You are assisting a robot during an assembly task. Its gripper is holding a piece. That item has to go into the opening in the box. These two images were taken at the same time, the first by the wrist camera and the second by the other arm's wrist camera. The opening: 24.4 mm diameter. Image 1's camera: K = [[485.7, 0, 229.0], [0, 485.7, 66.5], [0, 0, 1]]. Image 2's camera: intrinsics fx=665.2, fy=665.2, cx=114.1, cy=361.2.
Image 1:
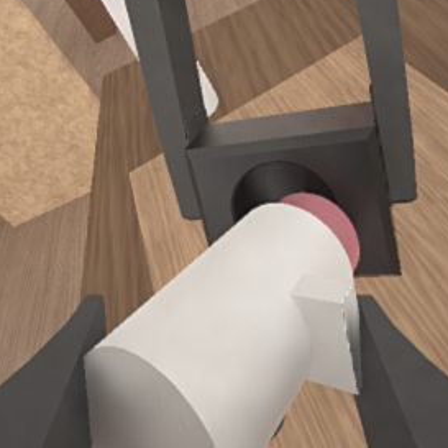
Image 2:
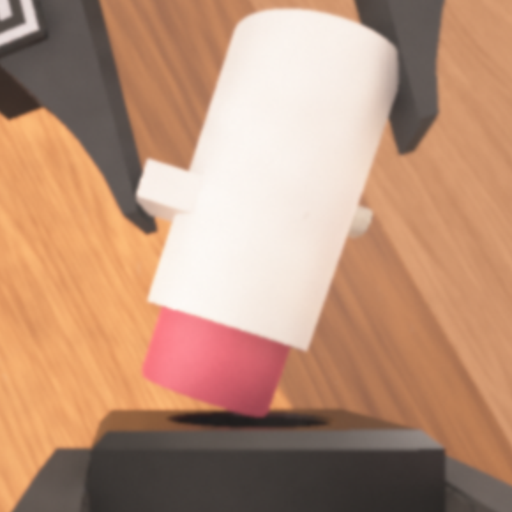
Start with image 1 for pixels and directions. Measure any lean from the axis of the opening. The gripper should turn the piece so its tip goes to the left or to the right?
So the tip goes to the left.
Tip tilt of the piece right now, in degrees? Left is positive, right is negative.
-18°
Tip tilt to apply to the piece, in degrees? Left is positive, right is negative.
+18°
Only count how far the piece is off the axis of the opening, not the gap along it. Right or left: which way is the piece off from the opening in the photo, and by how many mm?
Right, 7.9 mm
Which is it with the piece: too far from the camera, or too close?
Too far from the camera, 1.7 mm.
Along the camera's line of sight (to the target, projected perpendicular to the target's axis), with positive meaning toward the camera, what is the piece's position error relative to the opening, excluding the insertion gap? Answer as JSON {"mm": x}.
{"mm": -1.7}
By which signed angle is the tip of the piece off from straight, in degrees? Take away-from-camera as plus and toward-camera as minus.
-3°
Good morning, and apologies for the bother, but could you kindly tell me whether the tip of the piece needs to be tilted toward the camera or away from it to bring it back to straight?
Away
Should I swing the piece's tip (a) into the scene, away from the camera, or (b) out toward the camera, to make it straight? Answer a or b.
a
